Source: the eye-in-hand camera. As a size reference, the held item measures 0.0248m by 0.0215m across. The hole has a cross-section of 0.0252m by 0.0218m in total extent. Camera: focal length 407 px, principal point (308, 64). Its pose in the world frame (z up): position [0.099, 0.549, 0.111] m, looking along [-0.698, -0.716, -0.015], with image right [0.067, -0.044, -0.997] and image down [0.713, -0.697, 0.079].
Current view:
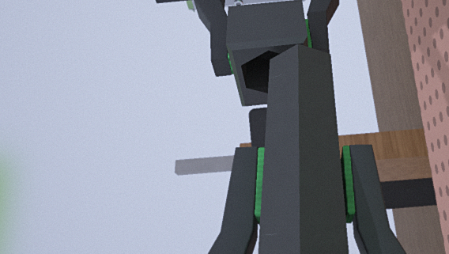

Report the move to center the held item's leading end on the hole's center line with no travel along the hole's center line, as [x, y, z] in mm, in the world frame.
[0.4, -6.7, 11.4]
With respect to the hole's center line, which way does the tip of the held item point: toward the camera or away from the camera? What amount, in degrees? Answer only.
Away, 1 deg
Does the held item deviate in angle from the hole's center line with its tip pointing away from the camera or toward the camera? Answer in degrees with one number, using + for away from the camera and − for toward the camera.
1
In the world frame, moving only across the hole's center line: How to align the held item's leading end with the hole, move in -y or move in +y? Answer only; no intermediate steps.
-y
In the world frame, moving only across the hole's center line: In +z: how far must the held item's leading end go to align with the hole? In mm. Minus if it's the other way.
11.4
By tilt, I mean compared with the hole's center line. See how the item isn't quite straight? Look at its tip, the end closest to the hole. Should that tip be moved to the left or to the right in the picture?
Left
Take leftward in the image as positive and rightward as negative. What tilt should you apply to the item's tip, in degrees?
4°
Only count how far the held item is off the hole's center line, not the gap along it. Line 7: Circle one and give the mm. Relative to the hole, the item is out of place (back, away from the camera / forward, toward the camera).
Forward, toward the camera, 6.9 mm
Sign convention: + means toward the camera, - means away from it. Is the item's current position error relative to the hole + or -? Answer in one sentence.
The error is +.
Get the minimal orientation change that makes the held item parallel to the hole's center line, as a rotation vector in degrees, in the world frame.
[0, 4, -1]
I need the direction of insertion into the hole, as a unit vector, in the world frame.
[-1.00, 0.00, 0.03]
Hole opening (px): (272, 74)
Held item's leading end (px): (302, 69)
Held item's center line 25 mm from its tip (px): (303, 125)
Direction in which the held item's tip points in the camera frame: [-0.02, -0.71, 0.71]
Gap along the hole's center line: 5.4 mm
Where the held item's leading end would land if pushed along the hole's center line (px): (301, 58)
